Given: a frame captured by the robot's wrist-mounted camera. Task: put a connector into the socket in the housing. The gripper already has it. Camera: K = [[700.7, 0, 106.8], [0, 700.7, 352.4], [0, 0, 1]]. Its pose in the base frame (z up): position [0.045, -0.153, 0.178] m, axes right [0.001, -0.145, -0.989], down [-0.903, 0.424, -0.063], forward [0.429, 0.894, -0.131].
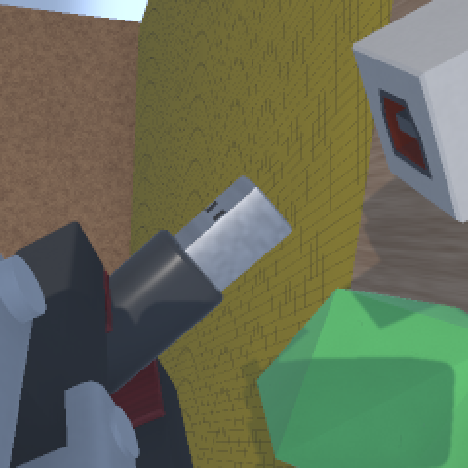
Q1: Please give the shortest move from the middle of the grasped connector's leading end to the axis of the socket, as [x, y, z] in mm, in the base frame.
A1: [-0.1, -0.1, 0.0]

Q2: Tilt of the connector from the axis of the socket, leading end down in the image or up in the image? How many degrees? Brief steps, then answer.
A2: Leading end at [266, 200]
20 mm back along its center line: [149, 302]
If it were straight, that would be at [128, 271]
The difference has a component of 37.4 px down in the image
At about 7.47 px/mm, that's 37.4 / 7.47 = 5.0 mm
Its rear end leans asin(5.0 / 20) = 14° that way, so its leading end points up in the image
So: Up, 14 degrees

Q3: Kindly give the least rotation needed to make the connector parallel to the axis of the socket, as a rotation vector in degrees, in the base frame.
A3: [9, 11, -3]

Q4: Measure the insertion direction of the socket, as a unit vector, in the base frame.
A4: [0.31, -0.48, -0.82]

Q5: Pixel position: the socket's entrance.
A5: [402, 131]

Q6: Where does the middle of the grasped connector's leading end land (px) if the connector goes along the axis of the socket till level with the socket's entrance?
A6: [402, 131]
